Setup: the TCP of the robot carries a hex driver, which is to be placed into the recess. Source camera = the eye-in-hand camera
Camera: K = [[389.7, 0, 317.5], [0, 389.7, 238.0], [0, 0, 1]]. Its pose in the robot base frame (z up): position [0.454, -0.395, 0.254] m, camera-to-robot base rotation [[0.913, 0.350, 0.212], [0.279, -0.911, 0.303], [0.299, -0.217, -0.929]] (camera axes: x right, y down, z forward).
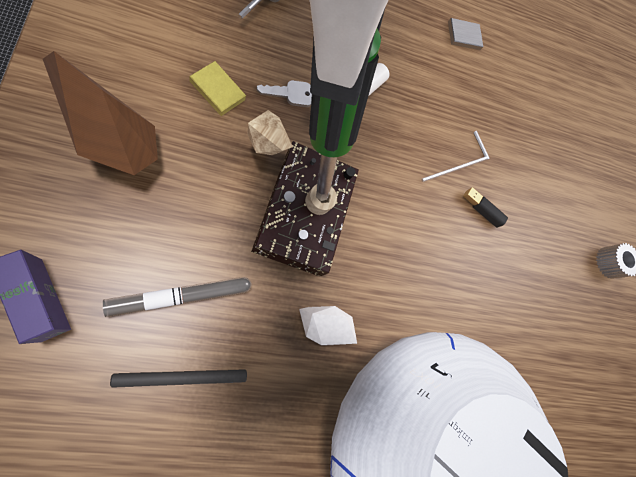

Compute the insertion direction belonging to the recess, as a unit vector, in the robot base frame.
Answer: [0.00, 0.00, -1.00]
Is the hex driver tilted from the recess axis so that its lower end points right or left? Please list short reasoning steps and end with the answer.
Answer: Lower end at (322, 195)
50 mm back along its center line: (329, 152)
If it were straight, that would be at (352, 163)
The difference has a component of 22.1 px left
At about 1.87 px/mm, that's 22.1 / 1.87 = 11.8 mm
Its top leans asin(11.8 / 50) = 14° that way, so its lower end points right
Answer: right
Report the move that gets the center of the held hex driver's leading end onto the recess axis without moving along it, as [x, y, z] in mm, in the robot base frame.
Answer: [1.7, 1.1, 0.0]
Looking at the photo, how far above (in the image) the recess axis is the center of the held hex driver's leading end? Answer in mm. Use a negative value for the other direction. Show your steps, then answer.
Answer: Lower end at (322, 195), recess at (323, 196)
Gap along the axis ≈ 3.2 mm
Pushed straight in, it lands at (320, 196)
Its miss has a component of 0.9 px down in the image
Scale that way ≈ 1.5 px/mm
Offset = 0.9 / 1.5 = 0.6 mm
Answer: -0.6
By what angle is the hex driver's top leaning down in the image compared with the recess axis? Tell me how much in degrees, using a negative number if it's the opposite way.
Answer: -6
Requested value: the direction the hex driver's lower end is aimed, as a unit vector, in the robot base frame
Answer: [0.26, -0.03, -0.97]
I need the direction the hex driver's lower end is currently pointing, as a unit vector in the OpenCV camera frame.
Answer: [-0.06, 0.33, 0.94]
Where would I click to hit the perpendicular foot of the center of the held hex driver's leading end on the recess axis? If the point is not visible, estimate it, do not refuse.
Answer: (325, 194)
